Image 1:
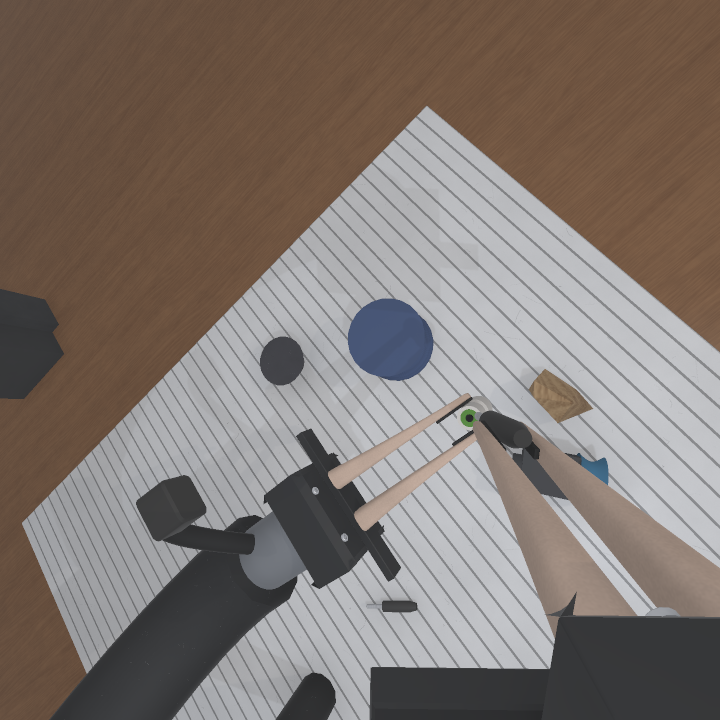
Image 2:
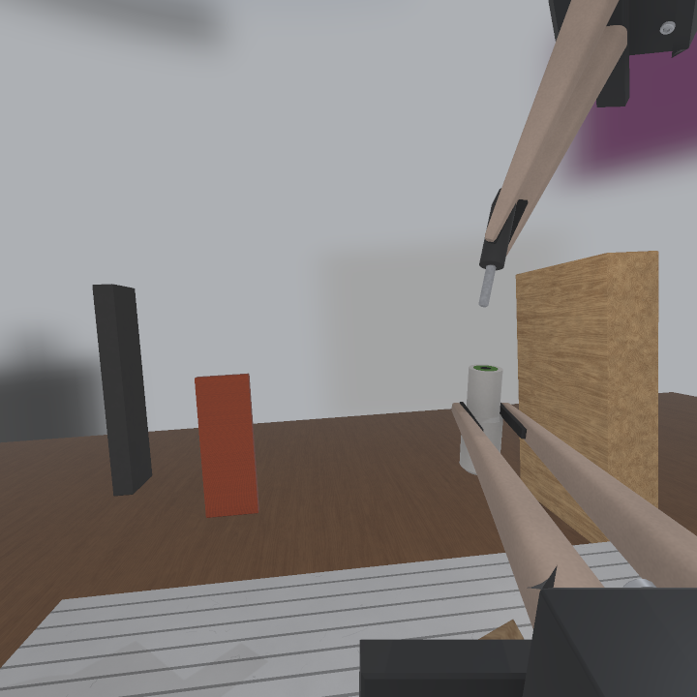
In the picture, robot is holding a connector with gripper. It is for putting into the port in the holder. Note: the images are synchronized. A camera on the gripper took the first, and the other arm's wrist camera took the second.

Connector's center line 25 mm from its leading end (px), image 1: [496, 424]

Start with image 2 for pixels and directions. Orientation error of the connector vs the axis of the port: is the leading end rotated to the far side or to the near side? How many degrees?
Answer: Near side, 22 deg
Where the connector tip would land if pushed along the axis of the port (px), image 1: [483, 409]
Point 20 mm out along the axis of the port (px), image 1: [463, 423]
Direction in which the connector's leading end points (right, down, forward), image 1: [0.00, -0.02, 1.00]
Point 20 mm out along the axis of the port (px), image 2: [488, 319]

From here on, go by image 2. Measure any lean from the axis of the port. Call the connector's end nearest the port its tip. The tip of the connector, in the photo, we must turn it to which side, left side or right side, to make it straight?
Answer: right

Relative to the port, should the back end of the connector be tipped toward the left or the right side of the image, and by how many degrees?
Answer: Toward the left side, 7 degrees
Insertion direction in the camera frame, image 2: [0.01, 0.98, 0.20]
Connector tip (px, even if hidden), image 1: [478, 415]
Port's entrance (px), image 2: [485, 368]
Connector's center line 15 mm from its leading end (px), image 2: [490, 272]

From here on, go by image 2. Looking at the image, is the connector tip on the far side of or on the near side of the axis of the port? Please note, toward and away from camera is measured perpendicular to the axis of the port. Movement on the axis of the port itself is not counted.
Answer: Far side
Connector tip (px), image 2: [483, 306]
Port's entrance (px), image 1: [469, 418]
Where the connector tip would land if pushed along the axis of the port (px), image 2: [479, 363]
